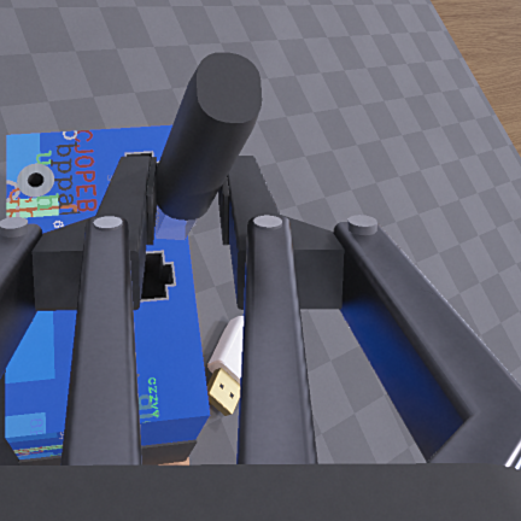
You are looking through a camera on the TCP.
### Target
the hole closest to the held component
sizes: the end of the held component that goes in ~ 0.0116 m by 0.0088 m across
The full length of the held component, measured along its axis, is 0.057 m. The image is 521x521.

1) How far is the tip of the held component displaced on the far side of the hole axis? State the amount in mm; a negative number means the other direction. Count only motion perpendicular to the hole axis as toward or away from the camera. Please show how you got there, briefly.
Tip at (170, 214), hole at (150, 275)
Gap along the axis ≈ 33.1 mm
Pushed straight in, it lands at (161, 265)
Its miss has a component of 11.6 px to the far side
Scale that way ≈ 3.78 px/mm
Offset = 11.6 / 3.78 = 3.1 mm
Final answer: 3.1
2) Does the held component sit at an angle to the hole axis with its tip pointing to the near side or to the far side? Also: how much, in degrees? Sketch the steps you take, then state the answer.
Tip at (170, 214)
50 mm back along its center line: (220, 106)
If it were straight, that would be at (190, 98)
The difference has a component of 1.8 px to the near side
At about 4.98 px/mm, that's 1.8 / 4.98 = 0.4 mm
Its rear end leans asin(0.4 / 50) = 0° that way
Final answer: 0°
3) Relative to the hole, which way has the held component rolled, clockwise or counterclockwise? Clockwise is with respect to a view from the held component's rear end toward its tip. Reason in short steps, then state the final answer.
Across its tip, its midline runs from (150, 213) to (189, 216)
Matched to the hole, that would run from (150, 215) to (189, 214)
So it's rolled about 6° clockwise
Final answer: clockwise
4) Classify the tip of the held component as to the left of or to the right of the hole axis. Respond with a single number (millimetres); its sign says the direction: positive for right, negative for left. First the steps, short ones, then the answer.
Tip at (170, 214), hole at (150, 275)
Gap along the axis ≈ 33.1 mm
Pushed straight in, it lands at (161, 265)
Its miss has a component of 9.1 px right
Scale that way ≈ 3.89 px/mm
Offset = 9.1 / 3.89 = 2.3 mm
Final answer: 2.3
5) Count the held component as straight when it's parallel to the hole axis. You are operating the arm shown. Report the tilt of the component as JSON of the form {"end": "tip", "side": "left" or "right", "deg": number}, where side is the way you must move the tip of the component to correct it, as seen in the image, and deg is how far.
{"end": "tip", "side": "right", "deg": 6}
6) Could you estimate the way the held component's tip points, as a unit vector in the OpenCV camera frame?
[-0.19, 0.52, 0.84]
